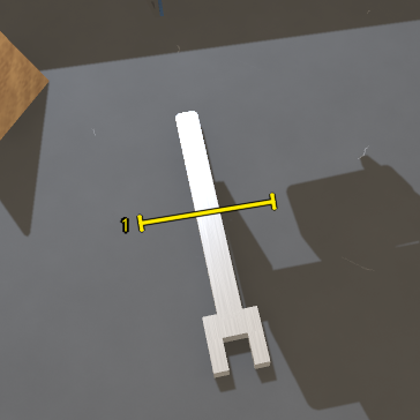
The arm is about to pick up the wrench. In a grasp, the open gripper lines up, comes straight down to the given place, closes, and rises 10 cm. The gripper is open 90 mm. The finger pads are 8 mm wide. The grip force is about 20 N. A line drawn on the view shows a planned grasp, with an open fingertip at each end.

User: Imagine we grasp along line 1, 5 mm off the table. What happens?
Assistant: It's held firmly, and lifts cleanly.
